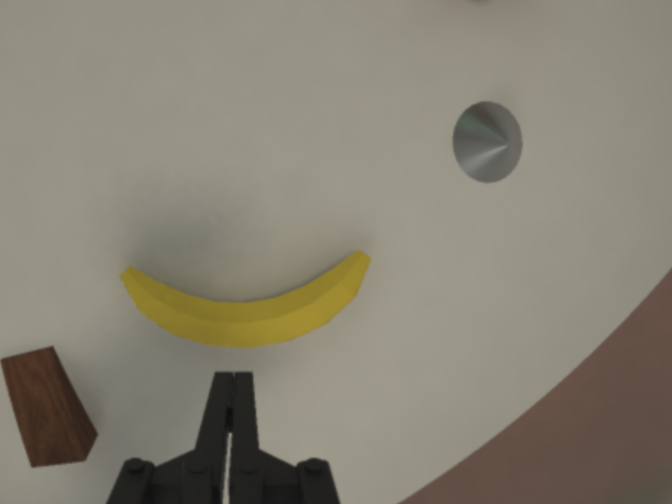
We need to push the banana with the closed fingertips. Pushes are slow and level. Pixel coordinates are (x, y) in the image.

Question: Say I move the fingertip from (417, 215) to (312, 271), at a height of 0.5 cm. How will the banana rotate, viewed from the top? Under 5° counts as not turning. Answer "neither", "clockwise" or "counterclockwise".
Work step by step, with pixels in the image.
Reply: In the image, it goes mostly left.
The center of mass is at (246, 311). Projected to the push's height, it's at (247, 307).
The push's line passes through the center of mass.
Pushing left, through the center of mass, slides it with almost no turn.
Answer: neither
